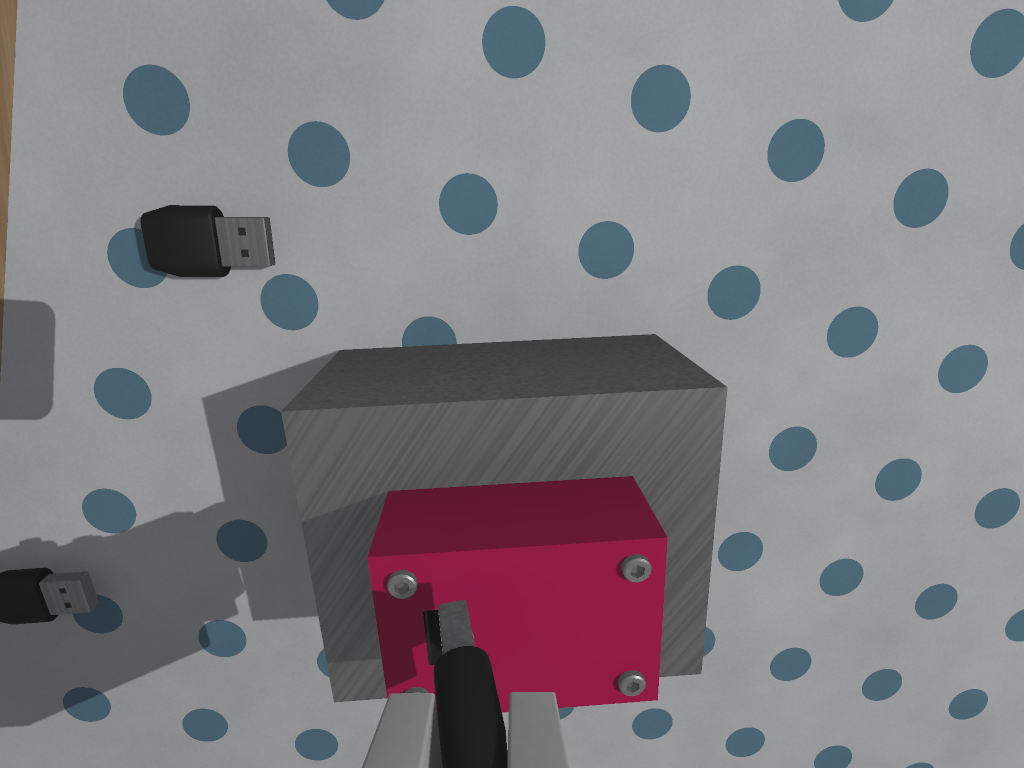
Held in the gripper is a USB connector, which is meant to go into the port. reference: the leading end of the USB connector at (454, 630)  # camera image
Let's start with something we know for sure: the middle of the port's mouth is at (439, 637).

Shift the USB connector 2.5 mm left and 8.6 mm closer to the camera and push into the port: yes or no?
No. That move goes the wrong way. Swing the USB connector's tail end 9° left, pivoting on its tip. Move the USB connector 2.5 mm left and 8.6 mm farther from the camera. Then slide it straight in.
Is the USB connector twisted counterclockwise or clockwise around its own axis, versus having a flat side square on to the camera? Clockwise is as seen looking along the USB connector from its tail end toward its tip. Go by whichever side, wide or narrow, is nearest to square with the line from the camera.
Clockwise
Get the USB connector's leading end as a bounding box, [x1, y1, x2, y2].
[437, 598, 470, 662]
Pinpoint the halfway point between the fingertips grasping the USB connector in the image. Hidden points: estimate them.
(475, 738)
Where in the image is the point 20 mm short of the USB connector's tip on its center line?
(471, 743)
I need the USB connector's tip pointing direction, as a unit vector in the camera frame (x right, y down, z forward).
[-0.21, -0.31, 0.93]
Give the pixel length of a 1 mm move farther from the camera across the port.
4.5
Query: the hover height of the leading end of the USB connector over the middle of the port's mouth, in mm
7.6 mm
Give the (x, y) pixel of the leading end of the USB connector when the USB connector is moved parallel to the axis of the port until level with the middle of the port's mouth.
(456, 599)
